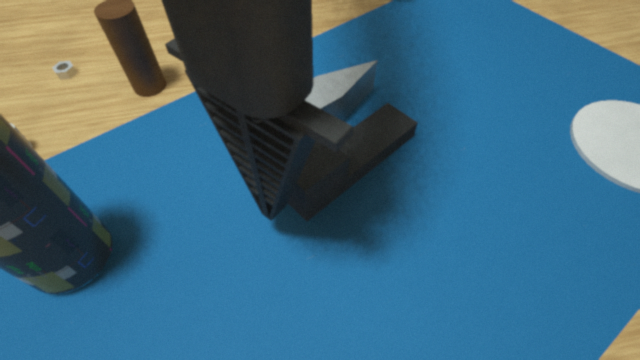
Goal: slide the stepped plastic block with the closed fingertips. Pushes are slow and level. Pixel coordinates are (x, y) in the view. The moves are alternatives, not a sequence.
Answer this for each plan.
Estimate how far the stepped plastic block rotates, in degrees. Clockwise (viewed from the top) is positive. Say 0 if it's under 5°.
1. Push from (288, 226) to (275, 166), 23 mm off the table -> 15
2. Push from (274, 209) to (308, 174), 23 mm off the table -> 0
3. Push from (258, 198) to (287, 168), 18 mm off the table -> 6
